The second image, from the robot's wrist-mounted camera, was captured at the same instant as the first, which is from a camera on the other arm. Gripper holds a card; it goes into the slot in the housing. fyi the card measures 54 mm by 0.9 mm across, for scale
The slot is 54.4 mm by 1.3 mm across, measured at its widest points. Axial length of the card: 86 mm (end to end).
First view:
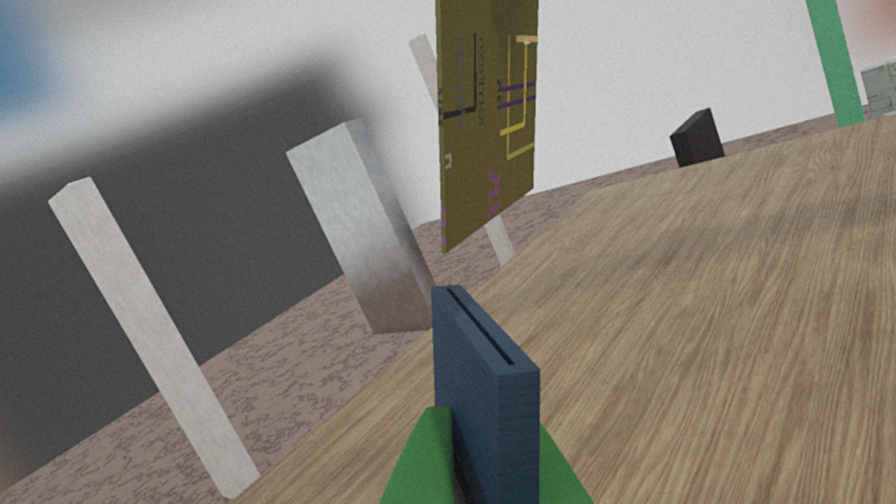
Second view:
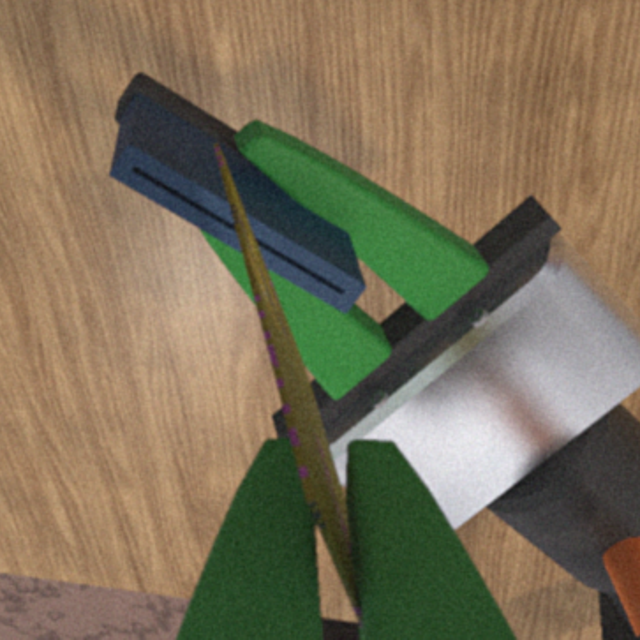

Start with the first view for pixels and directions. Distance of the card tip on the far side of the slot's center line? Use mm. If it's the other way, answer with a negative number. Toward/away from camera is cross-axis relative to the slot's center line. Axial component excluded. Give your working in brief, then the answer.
The first view: tip at (496, 215), slot at (473, 319)
The second view: tip at (261, 261), slot at (241, 232)
Let g be the gap along the axis, d the offset away from the first view's camera, and s the offset to the right in the first view
s ≈ 5.3 mm
In the first view it looks 22.4 mm out along the axis: 0.95 g + 0.31 d - 0.01 s = 22.4
In the second view it looks 5.8 mm out along the axis: 0.43 g - 0.74 d - 0.52 s = 5.8
Solving: g = 23.0 mm, d = 1.8 mm
Answer: +1.8

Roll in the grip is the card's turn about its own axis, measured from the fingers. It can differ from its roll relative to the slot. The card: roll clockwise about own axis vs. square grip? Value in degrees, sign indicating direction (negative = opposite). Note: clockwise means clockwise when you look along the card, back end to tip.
-18

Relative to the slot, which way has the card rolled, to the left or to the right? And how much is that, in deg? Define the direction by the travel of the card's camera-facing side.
left, 37°

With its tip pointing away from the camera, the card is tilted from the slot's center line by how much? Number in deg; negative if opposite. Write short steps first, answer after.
If it were straight, the card would be seen about 82° from end-on
It's seen about 74° from end-on
Its back end leans 82 - 74 = 8° nearer to the camera, so its tip points further from the camera
Answer: +8

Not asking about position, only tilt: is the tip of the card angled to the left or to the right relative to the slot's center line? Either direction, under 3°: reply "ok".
ok
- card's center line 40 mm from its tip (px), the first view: (497, 18)
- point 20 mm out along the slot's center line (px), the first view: (472, 231)
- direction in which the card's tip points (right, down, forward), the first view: [0.02, 0.94, 0.33]
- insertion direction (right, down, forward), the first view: [0.03, 0.98, 0.20]
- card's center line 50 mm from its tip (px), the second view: (314, 441)
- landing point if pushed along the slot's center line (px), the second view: (255, 211)
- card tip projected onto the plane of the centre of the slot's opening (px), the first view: (496, 316)
